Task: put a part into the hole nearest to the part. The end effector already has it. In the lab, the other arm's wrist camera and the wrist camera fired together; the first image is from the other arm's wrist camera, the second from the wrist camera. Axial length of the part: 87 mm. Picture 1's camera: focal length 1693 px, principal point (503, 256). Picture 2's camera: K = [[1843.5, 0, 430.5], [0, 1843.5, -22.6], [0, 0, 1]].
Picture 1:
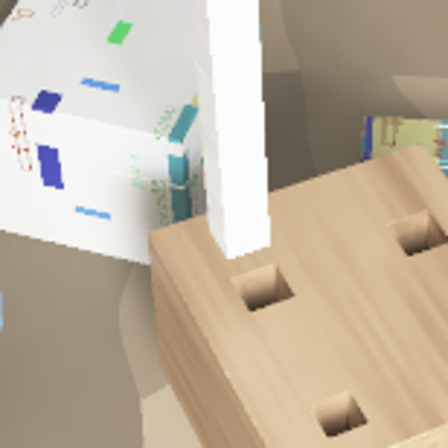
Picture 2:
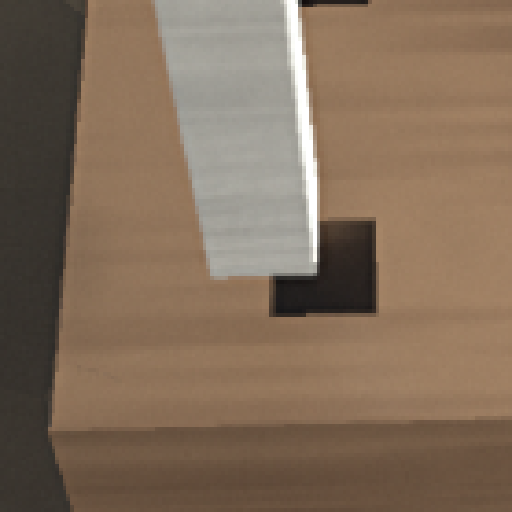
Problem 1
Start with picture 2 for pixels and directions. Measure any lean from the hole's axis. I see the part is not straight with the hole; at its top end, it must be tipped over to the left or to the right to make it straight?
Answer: It must be tipped to the right.
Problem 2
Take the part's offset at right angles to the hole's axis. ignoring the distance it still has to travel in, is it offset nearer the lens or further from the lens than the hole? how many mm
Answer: nearer the lens, 2 mm
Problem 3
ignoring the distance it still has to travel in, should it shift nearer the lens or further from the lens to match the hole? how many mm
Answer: further from the lens, 2 mm
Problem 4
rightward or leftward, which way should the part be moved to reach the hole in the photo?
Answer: rightward
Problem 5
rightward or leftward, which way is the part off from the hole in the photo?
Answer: leftward
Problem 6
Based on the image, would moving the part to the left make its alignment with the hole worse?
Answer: Yes
